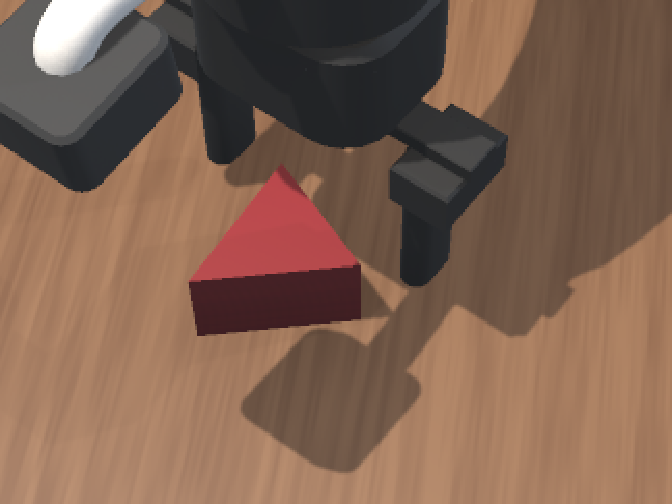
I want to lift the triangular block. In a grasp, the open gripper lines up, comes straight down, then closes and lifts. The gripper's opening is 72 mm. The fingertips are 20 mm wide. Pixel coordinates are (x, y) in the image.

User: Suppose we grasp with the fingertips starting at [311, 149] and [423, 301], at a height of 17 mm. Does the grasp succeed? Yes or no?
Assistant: No
